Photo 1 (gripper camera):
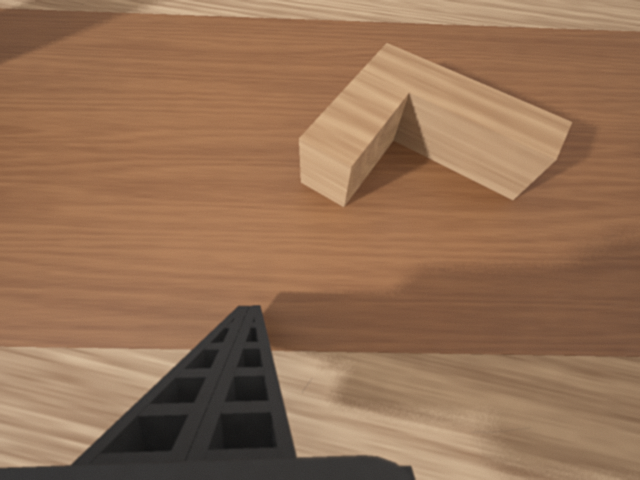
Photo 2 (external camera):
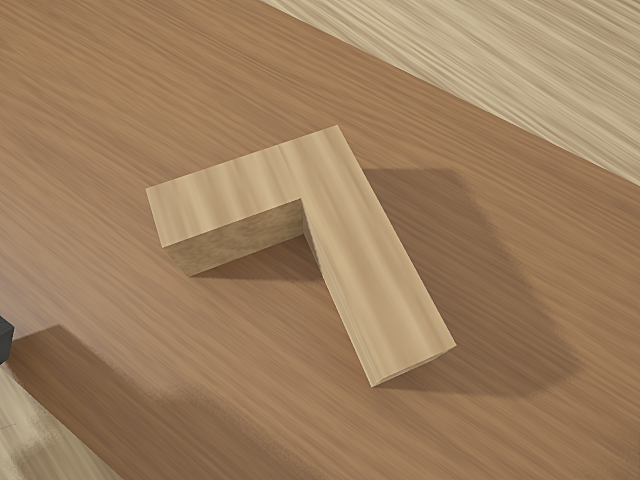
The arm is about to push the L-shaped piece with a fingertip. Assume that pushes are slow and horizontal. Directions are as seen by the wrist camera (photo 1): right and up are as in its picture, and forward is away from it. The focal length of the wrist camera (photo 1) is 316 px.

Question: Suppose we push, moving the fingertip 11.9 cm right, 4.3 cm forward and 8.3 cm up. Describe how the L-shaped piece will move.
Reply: It slides, and turns counterclockwise by about 20° (seen from above).

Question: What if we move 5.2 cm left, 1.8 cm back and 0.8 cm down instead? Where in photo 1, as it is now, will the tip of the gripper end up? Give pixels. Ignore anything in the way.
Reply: (92, 358)
